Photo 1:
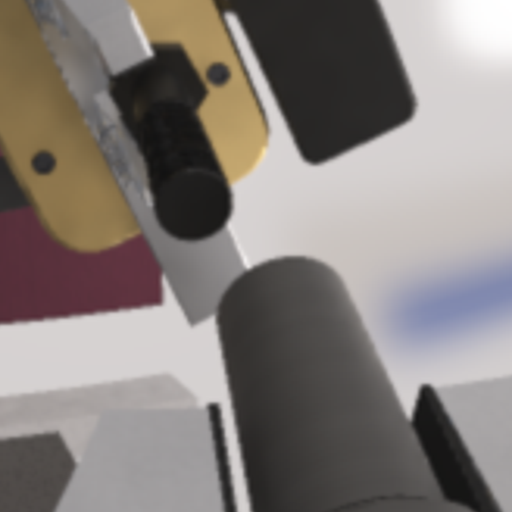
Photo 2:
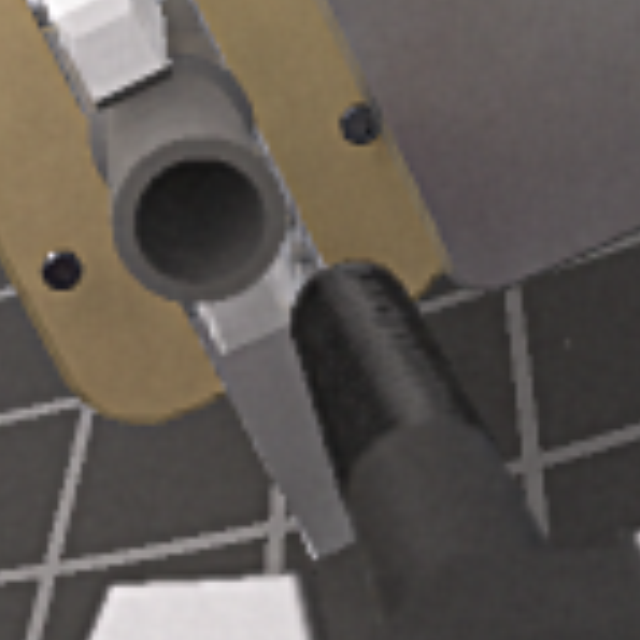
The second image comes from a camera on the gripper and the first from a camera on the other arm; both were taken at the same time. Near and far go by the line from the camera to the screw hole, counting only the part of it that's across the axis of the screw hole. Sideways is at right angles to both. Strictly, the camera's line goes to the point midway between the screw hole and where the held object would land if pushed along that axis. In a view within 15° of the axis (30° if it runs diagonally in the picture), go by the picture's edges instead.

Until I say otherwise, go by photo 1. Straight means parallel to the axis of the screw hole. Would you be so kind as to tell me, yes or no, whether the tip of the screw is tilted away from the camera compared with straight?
No
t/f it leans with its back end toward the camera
false
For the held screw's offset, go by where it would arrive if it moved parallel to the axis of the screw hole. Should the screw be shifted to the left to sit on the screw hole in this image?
No
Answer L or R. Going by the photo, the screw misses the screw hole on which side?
L
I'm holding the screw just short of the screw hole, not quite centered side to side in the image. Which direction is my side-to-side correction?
Rightward.
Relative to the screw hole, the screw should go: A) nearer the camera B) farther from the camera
B
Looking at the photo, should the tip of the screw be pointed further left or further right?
It should be pointed further left.
